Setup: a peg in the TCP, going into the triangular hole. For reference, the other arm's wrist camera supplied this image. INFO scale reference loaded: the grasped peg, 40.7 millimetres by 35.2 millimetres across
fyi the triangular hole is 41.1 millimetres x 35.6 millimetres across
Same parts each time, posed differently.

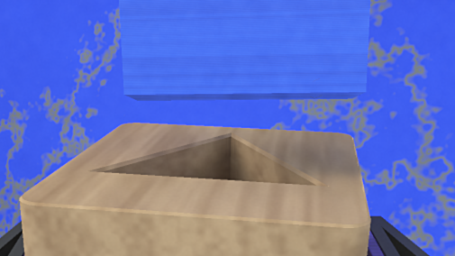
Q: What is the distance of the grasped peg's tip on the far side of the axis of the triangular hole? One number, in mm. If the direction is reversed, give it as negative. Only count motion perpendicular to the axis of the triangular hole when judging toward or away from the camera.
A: -0.9

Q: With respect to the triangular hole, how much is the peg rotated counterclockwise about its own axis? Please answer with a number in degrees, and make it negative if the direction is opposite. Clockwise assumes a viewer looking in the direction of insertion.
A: 2

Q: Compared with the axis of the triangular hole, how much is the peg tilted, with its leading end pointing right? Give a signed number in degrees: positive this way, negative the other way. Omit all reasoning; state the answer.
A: 2

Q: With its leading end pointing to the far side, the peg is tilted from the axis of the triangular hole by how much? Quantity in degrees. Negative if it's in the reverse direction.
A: -5

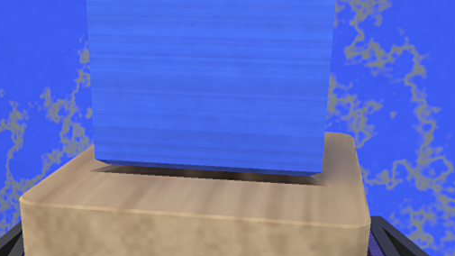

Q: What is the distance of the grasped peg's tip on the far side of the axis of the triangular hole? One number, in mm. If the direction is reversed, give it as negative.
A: 0.0

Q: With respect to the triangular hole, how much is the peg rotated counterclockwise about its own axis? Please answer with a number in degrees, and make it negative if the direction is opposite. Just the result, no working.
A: 0

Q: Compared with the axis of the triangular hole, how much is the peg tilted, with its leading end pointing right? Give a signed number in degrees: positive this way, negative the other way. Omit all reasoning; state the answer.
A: 0

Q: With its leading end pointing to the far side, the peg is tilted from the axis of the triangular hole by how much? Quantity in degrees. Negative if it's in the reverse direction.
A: 0

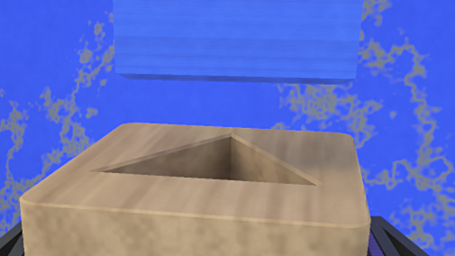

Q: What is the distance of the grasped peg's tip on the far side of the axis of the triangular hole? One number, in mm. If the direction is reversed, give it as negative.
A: 1.1

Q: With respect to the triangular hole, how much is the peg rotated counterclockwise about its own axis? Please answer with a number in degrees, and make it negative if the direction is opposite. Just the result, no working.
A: 5

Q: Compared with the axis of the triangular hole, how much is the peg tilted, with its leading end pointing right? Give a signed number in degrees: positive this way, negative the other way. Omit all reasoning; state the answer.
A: 0

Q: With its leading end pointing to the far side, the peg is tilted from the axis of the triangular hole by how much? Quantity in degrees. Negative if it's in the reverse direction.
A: 0

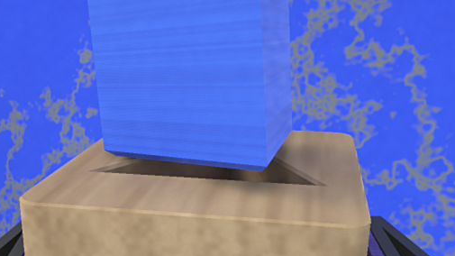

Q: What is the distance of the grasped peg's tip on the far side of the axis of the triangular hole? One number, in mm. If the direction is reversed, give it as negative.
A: -2.6

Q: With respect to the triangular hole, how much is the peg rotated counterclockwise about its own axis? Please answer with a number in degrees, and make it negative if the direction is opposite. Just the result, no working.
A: -33

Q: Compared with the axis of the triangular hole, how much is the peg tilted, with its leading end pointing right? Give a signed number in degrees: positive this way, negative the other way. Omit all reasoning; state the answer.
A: 5

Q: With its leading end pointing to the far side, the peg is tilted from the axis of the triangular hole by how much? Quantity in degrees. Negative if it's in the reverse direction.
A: -5
